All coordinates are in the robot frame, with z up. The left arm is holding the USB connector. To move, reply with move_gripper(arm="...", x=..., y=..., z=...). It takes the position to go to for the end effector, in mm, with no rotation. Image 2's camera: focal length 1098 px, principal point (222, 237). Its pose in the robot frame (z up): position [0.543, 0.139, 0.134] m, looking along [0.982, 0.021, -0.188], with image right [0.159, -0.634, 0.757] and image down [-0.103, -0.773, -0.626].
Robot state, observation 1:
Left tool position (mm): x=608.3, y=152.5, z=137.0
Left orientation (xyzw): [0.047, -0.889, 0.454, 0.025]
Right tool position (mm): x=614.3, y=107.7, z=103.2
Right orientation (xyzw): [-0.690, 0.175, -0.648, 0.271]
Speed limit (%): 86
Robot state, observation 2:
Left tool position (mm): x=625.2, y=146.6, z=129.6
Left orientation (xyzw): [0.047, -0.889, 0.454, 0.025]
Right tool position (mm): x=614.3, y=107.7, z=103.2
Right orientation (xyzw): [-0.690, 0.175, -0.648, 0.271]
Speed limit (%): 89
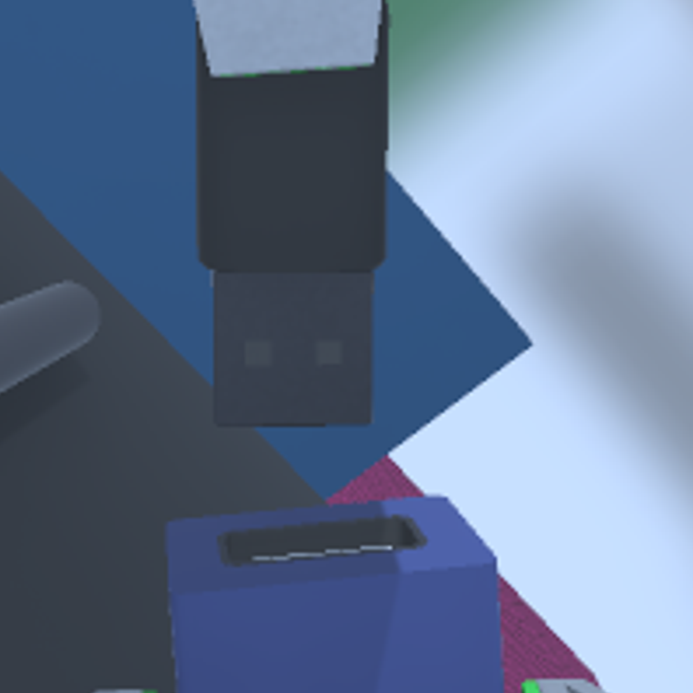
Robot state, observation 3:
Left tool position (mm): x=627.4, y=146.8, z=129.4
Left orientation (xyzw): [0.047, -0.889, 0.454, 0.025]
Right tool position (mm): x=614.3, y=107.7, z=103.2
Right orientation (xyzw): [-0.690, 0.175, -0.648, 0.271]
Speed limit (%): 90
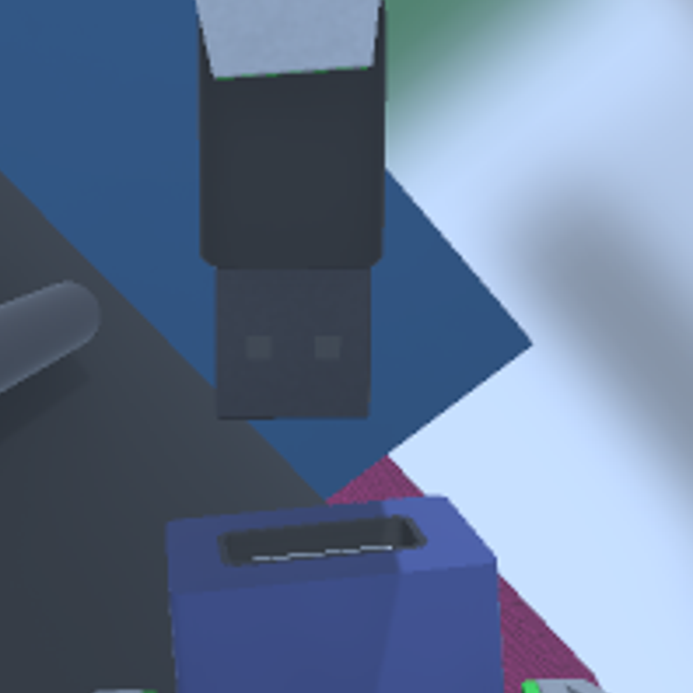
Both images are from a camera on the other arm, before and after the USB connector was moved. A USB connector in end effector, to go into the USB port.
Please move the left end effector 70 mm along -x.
move_gripper(arm="left", x=557.4, y=146.8, z=129.4)
